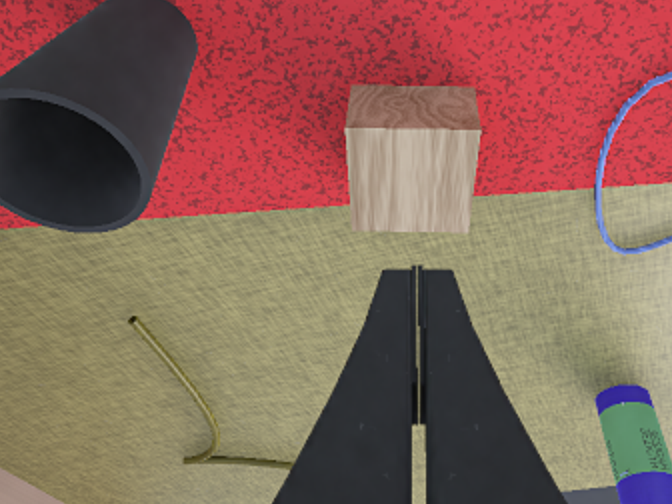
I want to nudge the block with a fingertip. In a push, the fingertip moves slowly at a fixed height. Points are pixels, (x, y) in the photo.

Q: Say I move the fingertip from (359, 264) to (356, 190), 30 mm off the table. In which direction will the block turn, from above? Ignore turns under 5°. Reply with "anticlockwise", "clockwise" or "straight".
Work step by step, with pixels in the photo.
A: In the photo, it goes mostly up.
The center of mass is at (411, 160). Projected to the push's height, it's at (411, 176).
The push's line passes left of the center of mass.
Pushing up, left of the center of mass, turns it clockwise.
Answer: clockwise
